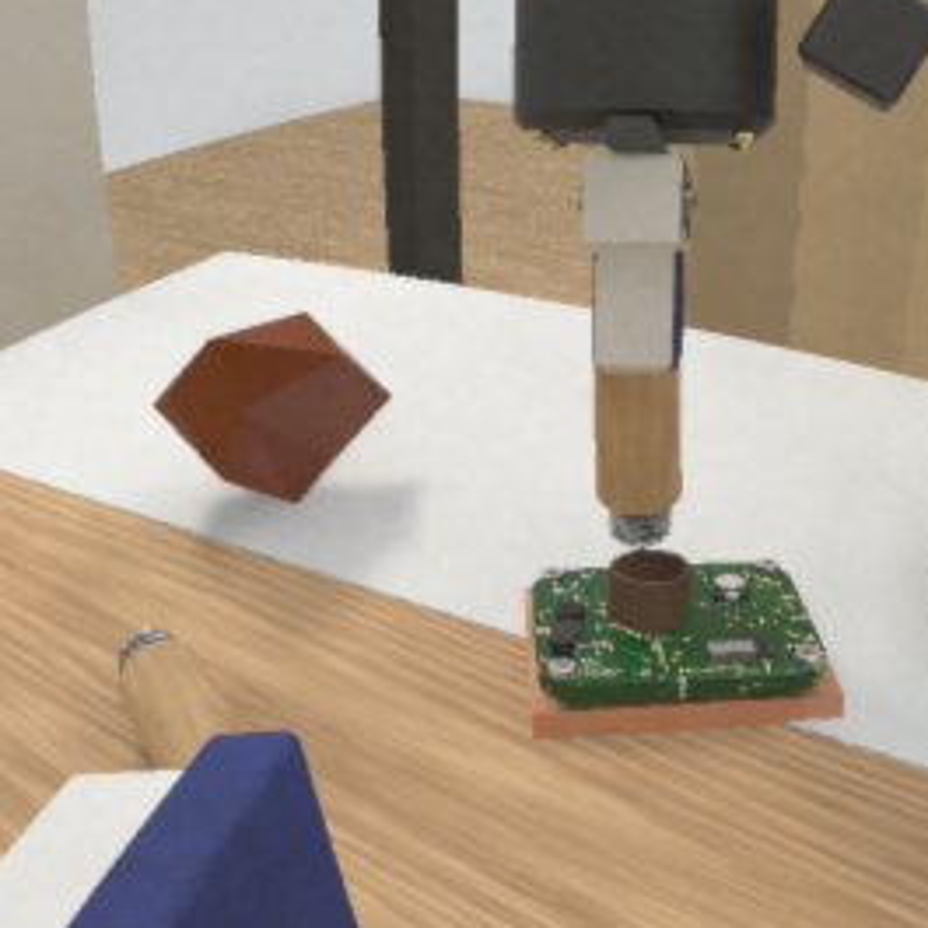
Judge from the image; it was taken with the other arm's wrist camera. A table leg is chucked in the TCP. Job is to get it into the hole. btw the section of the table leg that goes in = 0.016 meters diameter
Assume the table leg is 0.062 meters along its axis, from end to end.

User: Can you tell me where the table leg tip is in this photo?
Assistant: (639, 530)

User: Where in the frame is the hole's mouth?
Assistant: (650, 566)

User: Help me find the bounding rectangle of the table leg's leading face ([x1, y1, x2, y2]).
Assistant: [610, 513, 669, 547]

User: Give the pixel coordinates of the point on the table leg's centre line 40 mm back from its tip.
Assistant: (637, 387)

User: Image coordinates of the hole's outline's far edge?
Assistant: (650, 551)

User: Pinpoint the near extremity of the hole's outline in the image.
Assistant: (650, 582)

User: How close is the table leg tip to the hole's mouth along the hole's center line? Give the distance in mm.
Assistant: 1.5 mm

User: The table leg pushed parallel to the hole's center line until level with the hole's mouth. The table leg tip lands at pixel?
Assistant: (639, 536)

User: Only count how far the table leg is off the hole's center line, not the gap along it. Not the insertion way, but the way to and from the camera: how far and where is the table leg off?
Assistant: 17.2 mm too far from the camera

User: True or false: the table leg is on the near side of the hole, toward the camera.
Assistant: False

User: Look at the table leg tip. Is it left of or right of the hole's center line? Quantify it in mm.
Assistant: Left, 2.5 mm

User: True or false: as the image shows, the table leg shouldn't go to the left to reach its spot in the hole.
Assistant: True

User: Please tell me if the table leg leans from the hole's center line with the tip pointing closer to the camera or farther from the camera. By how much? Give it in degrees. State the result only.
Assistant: Farther, 11°

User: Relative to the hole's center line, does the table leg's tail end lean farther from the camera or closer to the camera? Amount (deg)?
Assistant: Closer, 11°

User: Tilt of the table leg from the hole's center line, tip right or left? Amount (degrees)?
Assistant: Right, 1°
